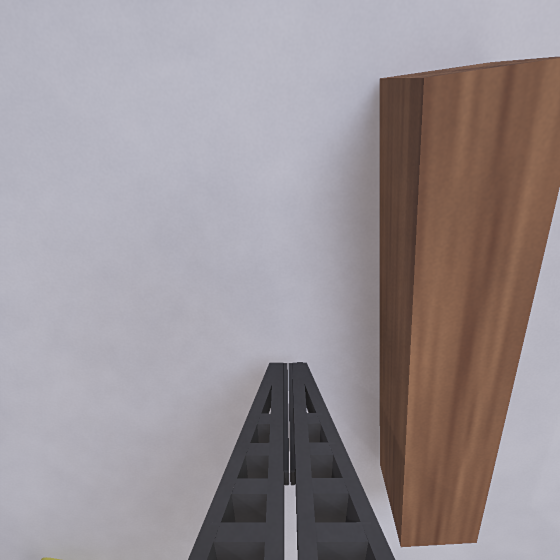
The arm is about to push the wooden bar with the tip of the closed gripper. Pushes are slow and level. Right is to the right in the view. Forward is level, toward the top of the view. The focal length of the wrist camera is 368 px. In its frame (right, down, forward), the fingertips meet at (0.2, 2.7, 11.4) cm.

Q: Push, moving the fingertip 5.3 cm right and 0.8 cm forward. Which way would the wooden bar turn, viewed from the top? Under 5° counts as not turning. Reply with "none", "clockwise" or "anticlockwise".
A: anticlockwise

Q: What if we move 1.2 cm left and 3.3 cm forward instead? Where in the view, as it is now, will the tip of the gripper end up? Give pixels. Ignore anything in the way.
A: (243, 272)

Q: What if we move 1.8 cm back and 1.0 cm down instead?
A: (287, 388)

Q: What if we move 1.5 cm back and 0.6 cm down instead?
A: (287, 390)
